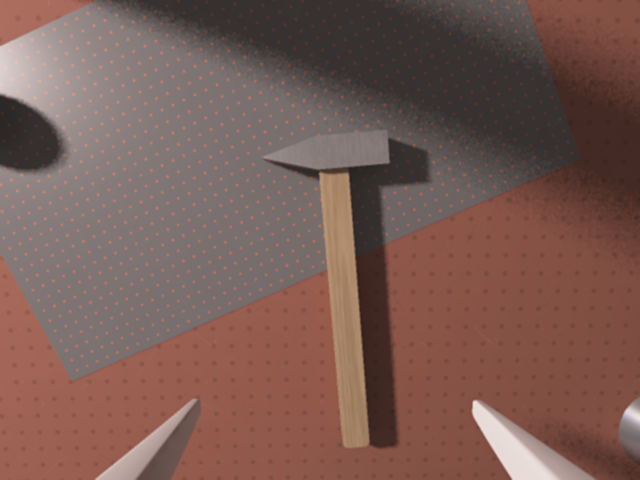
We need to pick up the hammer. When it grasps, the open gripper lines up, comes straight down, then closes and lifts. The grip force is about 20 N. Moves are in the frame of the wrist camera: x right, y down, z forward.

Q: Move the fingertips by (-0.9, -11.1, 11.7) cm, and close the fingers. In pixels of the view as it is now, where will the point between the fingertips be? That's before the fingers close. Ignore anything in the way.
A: (317, 177)

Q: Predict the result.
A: It's held firmly, and lifts cleanly.

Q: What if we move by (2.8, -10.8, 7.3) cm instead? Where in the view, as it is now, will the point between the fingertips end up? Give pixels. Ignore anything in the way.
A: (378, 169)

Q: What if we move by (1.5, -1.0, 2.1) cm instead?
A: (368, 363)

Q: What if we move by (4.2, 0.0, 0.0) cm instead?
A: (442, 406)

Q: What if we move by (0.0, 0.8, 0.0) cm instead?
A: (337, 427)

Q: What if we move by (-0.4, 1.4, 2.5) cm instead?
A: (326, 411)

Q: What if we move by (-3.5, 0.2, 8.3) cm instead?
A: (275, 348)

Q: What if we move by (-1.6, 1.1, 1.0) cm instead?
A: (298, 421)

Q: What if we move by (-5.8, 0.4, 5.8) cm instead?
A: (228, 365)
